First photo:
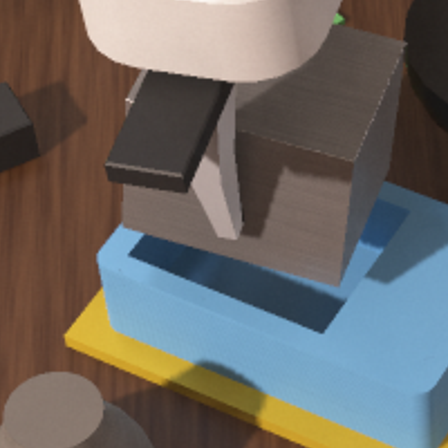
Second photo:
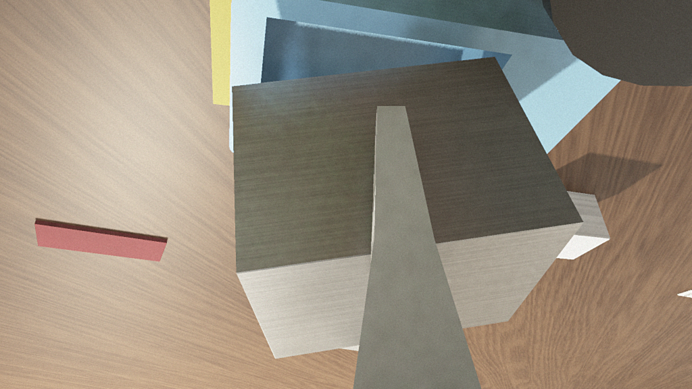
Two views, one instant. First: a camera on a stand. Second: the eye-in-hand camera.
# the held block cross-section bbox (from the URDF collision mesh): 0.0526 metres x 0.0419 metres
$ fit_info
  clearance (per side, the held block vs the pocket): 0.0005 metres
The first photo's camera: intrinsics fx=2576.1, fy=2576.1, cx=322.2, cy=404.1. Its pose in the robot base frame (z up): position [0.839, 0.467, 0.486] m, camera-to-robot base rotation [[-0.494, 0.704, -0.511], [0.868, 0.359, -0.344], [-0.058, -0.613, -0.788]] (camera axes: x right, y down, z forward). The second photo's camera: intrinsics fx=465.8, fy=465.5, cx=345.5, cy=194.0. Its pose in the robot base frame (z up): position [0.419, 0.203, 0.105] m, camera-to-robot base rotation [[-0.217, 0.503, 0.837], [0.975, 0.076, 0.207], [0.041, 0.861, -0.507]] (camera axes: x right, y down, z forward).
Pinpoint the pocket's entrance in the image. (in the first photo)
[269, 233]
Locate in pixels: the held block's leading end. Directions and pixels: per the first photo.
[257, 197]
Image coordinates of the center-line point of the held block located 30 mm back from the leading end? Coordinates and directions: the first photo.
[265, 103]
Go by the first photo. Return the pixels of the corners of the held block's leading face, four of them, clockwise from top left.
[181, 112], [389, 168], [338, 288], [121, 227]
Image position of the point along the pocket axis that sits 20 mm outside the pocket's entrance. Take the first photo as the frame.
[263, 175]
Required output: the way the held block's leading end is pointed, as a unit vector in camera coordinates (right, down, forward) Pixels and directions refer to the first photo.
[-0.08, 0.65, 0.76]
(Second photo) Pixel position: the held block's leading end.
[363, 141]
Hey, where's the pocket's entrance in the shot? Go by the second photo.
[369, 105]
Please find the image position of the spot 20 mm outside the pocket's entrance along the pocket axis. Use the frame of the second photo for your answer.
[375, 172]
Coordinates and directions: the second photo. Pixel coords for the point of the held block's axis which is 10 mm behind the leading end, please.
[372, 175]
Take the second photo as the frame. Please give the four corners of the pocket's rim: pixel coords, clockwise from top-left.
[266, 16], [512, 54], [438, 163], [254, 145]
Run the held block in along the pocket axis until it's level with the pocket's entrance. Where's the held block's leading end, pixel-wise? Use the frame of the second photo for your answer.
[361, 104]
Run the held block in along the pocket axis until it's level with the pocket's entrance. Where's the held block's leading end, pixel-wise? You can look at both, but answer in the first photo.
[261, 230]
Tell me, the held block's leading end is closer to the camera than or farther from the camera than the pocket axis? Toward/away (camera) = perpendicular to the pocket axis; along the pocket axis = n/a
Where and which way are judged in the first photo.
Farther
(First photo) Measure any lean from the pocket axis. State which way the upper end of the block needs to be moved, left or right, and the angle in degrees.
Left, 8.1 degrees
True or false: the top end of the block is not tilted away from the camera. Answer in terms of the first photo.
False
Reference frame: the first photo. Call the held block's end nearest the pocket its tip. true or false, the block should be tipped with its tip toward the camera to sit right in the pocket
false
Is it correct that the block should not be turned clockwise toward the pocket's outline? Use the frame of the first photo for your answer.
No
